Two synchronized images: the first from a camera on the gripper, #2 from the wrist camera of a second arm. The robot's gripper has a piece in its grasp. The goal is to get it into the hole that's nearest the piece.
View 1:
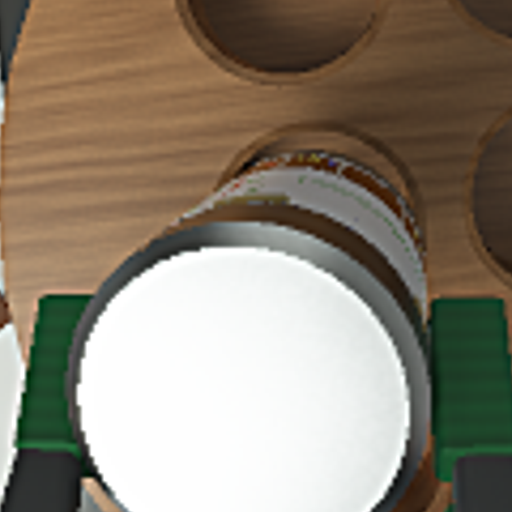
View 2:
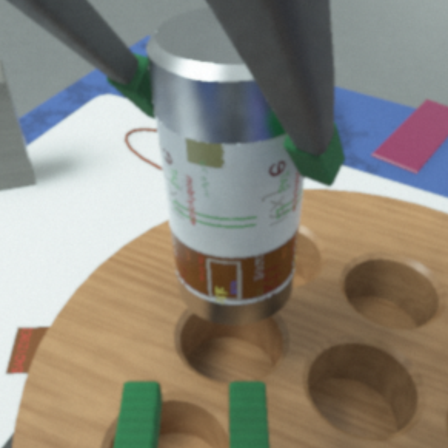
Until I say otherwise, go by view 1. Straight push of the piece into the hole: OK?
No. Swing the piece's back end 4 deg right, pivoting on its leading end. Then push it straight in.
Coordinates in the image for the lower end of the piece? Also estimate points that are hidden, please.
(313, 258)
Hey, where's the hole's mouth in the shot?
(317, 231)
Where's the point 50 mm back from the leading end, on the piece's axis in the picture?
(272, 344)
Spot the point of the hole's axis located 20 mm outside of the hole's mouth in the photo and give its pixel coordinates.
(314, 251)
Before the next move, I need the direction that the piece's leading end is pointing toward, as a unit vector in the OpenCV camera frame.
[0.07, -0.12, 0.99]
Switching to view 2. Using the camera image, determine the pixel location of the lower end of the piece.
(235, 286)
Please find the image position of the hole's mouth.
(231, 335)
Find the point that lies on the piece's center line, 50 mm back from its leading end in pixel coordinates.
(233, 137)
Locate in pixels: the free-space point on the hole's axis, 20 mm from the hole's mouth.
(234, 297)
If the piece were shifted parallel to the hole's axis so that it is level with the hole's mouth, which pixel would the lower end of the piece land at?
(231, 335)
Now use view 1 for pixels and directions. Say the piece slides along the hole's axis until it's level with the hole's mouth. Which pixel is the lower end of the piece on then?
(317, 231)
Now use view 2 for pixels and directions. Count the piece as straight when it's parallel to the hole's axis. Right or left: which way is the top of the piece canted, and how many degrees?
Left, 4 degrees
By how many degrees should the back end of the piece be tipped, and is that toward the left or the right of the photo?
4°, toward the right.
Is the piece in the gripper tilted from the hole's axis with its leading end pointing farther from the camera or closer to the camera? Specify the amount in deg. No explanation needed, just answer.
closer, 1 deg
